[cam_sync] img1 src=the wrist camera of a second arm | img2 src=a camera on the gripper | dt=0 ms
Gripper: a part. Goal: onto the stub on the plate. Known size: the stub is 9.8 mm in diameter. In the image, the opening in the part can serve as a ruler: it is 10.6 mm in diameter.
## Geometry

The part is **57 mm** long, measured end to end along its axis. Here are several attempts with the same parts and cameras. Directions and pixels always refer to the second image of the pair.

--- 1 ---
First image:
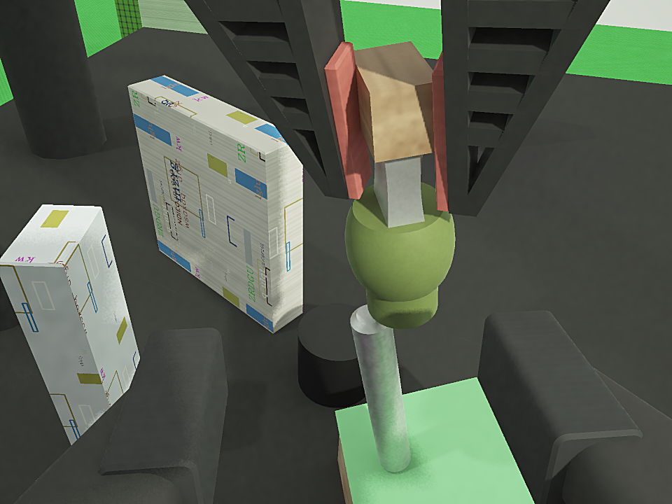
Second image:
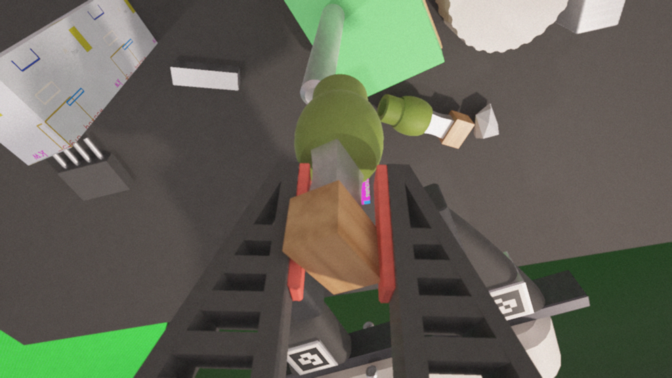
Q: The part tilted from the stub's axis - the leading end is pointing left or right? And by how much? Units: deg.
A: left, 3°
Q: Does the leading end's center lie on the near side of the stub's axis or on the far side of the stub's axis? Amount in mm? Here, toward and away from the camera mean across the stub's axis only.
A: near side, 3 mm
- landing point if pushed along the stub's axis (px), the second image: [340, 92]
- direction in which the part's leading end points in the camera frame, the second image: [0.02, -0.73, 0.69]

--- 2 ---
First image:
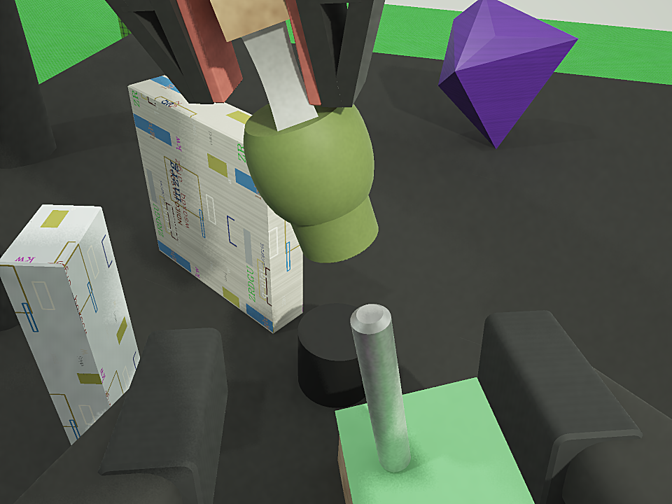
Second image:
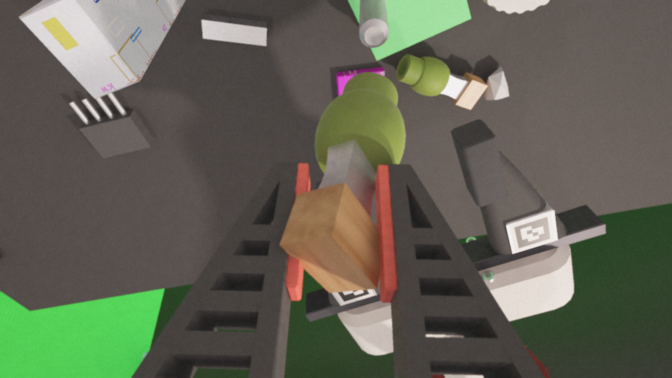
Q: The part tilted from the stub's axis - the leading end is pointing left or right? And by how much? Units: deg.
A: right, 8°
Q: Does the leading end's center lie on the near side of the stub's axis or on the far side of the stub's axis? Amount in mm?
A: far side, 5 mm
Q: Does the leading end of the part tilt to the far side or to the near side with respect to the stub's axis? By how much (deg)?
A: far side, 1°
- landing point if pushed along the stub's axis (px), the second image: [368, 50]
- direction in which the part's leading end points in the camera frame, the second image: [0.19, -0.74, 0.65]

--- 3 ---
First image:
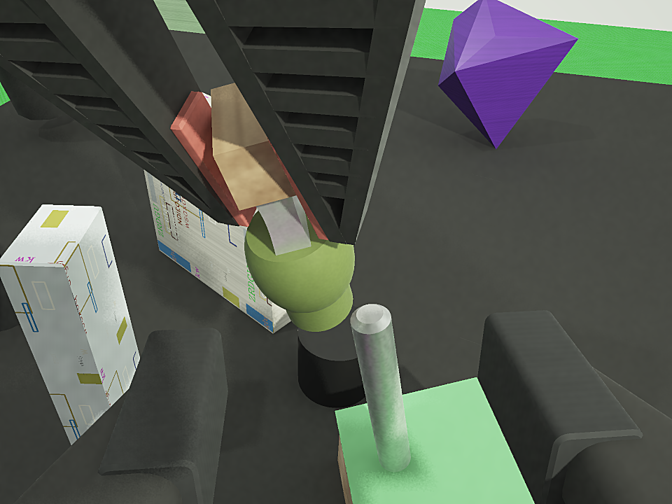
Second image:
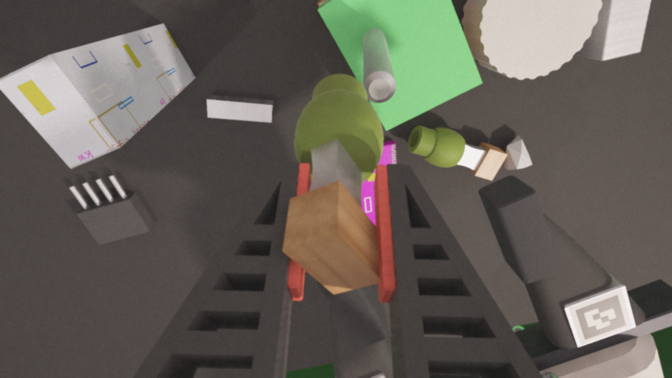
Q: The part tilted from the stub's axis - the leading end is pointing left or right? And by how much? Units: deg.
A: left, 2°
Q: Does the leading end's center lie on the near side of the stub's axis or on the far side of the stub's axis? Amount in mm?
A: far side, 2 mm
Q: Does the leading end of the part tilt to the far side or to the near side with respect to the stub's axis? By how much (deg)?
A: near side, 12°
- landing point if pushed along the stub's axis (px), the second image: [340, 94]
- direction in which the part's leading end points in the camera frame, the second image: [0.02, -0.73, 0.69]

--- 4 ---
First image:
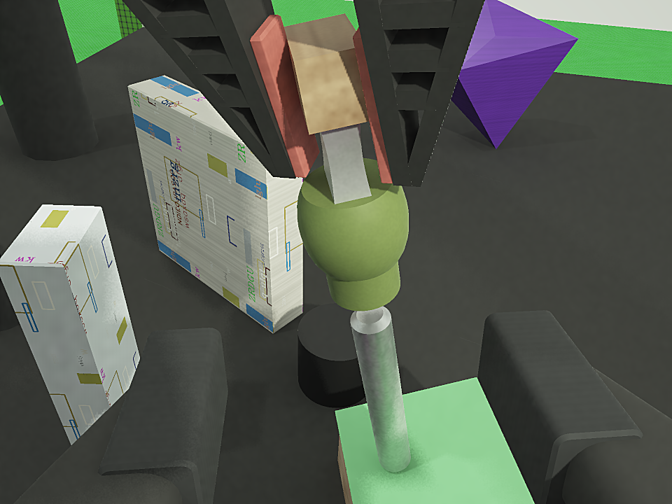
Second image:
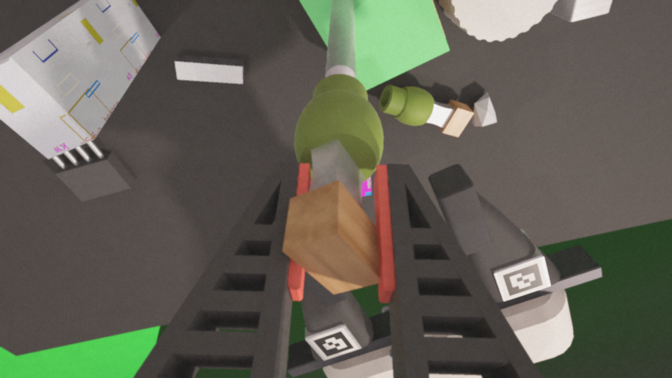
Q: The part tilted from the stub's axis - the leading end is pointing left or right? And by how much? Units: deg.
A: 0°
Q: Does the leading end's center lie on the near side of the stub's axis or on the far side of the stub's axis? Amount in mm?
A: 0 mm
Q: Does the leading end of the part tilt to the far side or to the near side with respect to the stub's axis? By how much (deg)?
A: 0°
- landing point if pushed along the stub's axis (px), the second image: [340, 82]
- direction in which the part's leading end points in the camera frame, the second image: [0.02, -0.73, 0.69]

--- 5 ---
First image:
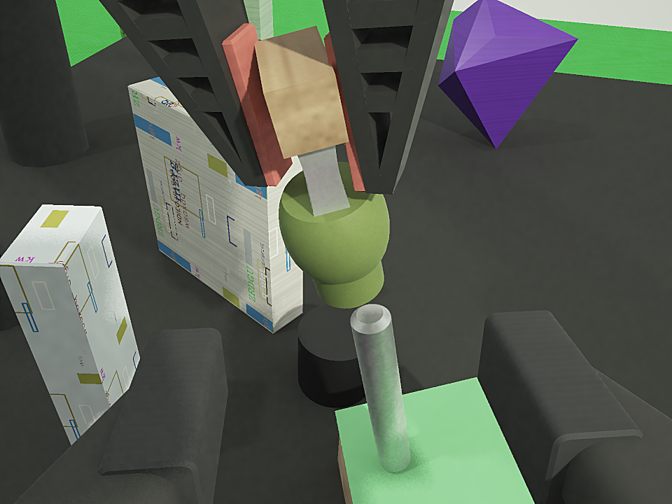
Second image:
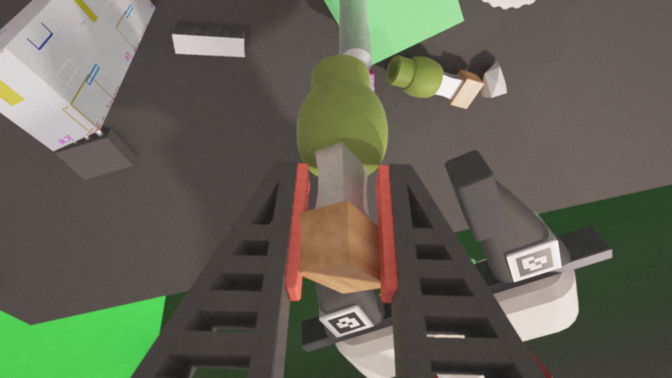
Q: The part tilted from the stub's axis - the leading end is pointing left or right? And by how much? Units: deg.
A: left, 1°
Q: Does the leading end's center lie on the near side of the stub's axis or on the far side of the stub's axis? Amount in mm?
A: near side, 2 mm
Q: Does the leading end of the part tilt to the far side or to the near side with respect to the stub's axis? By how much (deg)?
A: near side, 7°
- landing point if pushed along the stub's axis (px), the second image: [340, 61]
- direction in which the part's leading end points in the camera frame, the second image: [-0.01, -0.87, 0.50]

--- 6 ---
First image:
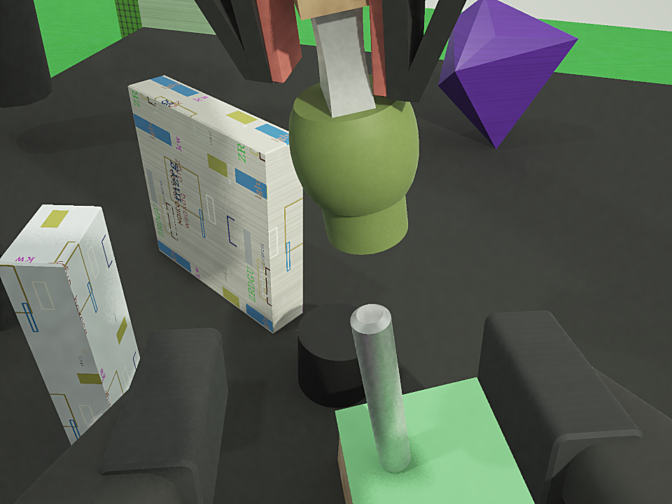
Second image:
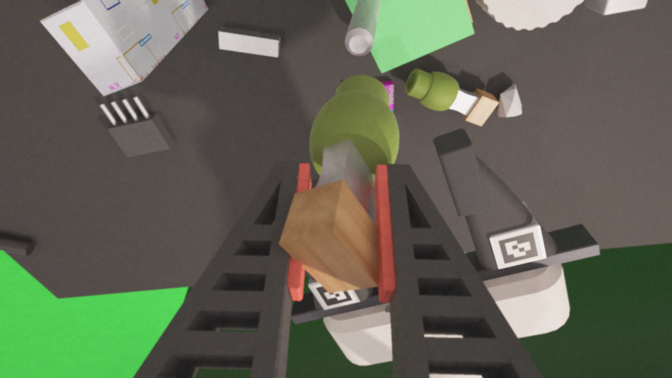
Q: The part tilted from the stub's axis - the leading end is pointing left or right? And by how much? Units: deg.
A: 0°
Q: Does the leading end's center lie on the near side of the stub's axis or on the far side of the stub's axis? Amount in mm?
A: far side, 3 mm
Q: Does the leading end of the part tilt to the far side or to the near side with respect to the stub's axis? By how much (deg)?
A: 0°
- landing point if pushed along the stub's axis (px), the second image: [370, 55]
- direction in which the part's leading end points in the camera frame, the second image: [0.15, -0.71, 0.68]
